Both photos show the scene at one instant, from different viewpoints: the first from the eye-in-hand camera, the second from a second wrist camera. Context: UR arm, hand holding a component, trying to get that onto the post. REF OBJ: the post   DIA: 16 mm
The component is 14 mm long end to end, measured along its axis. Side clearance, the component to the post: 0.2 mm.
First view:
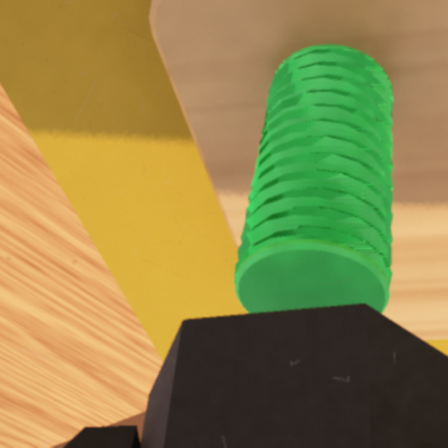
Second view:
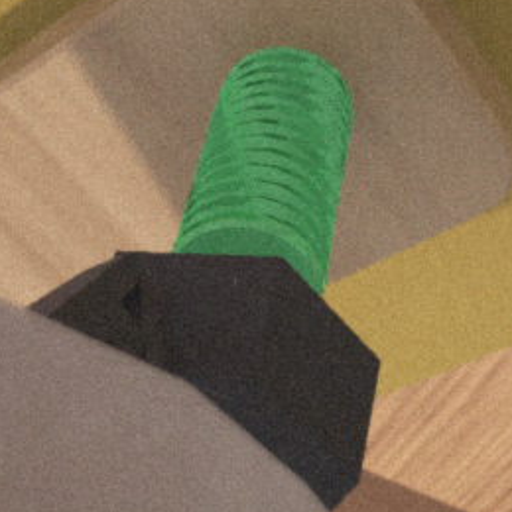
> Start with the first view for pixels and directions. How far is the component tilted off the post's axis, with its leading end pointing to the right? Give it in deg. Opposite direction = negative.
-4
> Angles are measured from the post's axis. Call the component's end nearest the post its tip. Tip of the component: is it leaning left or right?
Left.
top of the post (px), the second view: (244, 284)
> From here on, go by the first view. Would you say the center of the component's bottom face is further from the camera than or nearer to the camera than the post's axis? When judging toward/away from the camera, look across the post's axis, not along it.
further
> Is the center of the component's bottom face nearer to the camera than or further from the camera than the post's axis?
further
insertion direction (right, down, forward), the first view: [0.04, -0.68, 0.73]
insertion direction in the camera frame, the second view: [0.17, -0.72, 0.68]
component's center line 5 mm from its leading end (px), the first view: (303, 433)
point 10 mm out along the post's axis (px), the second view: (227, 356)
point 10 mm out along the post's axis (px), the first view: (302, 389)
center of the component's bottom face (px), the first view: (305, 379)
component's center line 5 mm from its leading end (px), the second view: (211, 390)
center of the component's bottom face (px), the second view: (223, 348)
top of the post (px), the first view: (311, 296)
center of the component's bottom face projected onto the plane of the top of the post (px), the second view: (237, 288)
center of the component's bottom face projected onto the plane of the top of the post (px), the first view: (313, 301)
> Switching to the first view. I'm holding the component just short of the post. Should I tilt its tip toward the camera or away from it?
Away from the camera.
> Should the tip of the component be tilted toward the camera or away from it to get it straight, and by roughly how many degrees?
Away from the camera, 5°
